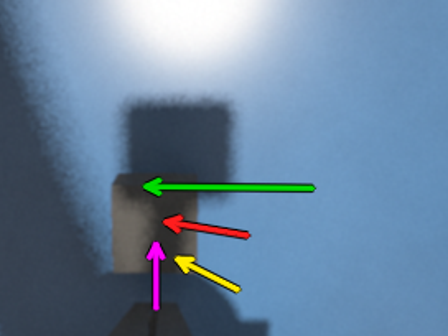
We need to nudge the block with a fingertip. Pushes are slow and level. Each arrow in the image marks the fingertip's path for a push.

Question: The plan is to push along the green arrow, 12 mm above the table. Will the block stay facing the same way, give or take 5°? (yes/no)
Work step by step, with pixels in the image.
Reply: The push goes from [312, 188] to [146, 186].
In the image, it goes mostly left.
The center of mass is at [156, 221]. Projected to the push's height, it's at [155, 225].
The push's line passes above the center of mass.
Pushing left, above the center of mass, turns it counterclockwise.
Answer: no
